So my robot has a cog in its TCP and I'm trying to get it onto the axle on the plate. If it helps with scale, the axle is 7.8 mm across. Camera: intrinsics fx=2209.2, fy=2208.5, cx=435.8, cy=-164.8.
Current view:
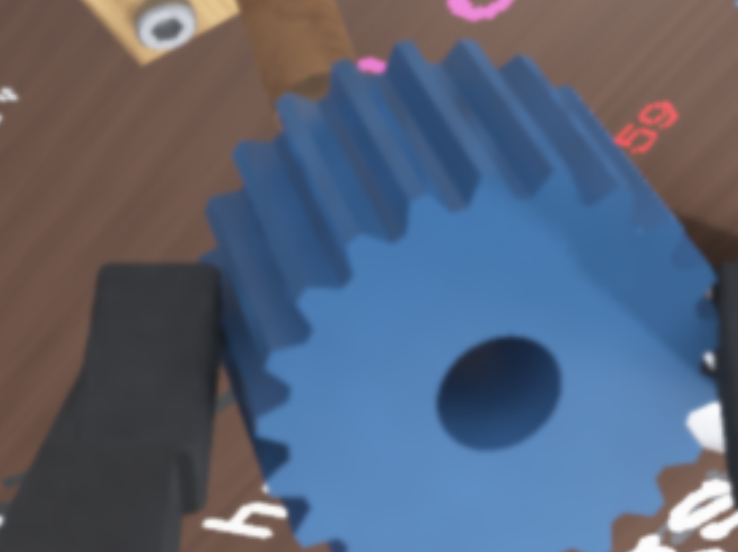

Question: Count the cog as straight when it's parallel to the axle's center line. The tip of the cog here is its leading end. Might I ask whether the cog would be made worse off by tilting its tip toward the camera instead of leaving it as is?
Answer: No
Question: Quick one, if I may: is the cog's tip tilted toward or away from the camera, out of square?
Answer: Away
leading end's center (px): (414, 239)
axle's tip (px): (322, 106)
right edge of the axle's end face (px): (368, 88)
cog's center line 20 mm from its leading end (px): (494, 385)
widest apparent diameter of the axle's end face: 98 px
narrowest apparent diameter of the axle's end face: 63 px
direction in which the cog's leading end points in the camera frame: [-0.28, -0.32, 0.91]
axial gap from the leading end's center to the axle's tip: 15 mm
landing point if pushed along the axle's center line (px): (358, 92)
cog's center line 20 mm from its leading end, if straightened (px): (498, 463)
